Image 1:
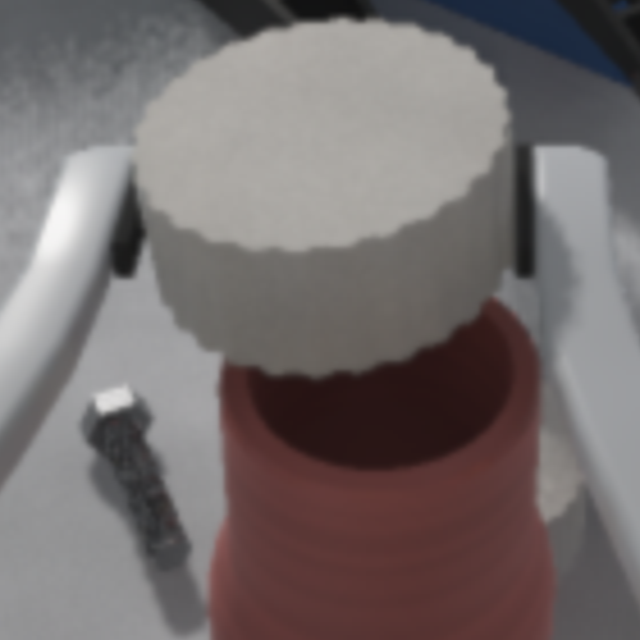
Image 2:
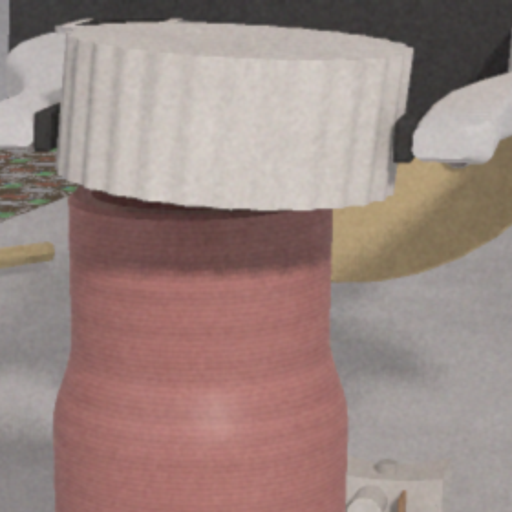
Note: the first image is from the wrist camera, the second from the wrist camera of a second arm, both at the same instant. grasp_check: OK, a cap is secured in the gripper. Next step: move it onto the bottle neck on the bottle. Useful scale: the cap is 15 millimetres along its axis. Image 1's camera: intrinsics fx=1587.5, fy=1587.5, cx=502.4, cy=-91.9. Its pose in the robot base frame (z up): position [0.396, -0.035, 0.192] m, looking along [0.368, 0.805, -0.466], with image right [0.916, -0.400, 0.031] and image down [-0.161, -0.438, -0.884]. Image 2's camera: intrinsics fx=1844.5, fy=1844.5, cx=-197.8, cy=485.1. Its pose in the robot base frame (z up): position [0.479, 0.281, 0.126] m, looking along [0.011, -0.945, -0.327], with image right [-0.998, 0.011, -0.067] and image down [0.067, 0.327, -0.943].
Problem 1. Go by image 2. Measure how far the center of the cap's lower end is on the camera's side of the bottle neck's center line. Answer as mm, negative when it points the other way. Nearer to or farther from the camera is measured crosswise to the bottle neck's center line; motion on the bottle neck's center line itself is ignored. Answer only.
14
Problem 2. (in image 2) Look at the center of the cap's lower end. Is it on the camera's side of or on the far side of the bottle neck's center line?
Camera's side
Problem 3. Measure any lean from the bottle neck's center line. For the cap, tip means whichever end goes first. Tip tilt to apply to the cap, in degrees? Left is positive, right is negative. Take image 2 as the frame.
-5°
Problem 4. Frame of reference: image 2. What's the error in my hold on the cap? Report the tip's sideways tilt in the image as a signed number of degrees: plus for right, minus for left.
-5°
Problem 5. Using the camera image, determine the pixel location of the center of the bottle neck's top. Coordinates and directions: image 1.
(381, 367)
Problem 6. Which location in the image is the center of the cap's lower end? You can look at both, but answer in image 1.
(338, 241)
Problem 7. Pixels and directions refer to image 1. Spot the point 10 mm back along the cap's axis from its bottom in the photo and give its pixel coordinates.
(326, 161)
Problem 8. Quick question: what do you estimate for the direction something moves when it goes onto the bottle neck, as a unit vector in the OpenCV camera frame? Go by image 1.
[-0.03, 0.88, 0.47]
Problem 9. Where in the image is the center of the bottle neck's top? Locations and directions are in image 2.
(199, 189)
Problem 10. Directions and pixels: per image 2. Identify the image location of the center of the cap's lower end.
(222, 177)
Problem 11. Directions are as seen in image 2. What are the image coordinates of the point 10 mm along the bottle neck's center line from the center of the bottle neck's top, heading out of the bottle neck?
(199, 101)
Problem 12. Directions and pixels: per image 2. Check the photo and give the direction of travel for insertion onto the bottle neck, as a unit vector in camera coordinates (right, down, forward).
[0.07, 0.94, 0.33]
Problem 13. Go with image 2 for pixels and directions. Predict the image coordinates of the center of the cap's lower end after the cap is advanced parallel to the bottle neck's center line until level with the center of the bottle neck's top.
(221, 212)
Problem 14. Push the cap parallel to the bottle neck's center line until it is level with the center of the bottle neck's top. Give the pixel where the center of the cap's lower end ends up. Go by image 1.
(338, 271)
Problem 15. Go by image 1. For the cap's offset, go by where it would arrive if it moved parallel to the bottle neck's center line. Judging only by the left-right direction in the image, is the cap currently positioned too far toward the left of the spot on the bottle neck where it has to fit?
Yes
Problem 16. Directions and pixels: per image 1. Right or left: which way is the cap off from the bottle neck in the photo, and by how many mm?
Left, 4 mm
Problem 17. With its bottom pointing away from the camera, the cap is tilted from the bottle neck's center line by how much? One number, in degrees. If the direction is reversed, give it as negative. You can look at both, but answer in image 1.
1
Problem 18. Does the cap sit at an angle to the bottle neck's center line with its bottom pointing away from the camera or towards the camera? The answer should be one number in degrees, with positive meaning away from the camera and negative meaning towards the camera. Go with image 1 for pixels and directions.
1
